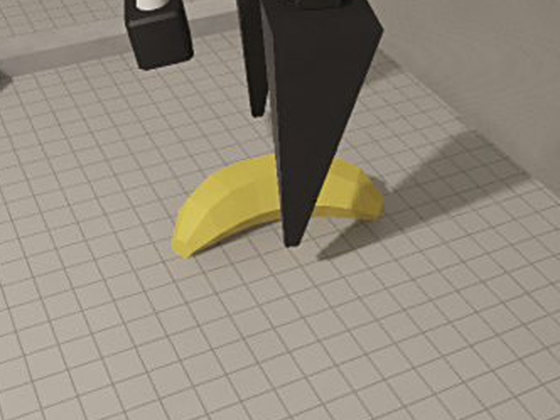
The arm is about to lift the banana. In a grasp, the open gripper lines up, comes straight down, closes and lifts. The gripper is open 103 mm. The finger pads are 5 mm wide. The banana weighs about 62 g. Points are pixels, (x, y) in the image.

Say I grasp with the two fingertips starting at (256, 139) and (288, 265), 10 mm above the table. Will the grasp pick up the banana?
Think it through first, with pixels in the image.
Way in: clear.
The fingers overlap it by 20 mm from their tips.
Width at the pads: 35 mm
Once gripped, the pads press on it about 10° from head-on.
Weight: about 62 g
Center of mass: (274, 194), 5 mm horizontally from the middle of where it's gripped
The pads can hold that.
Answer: Yes.
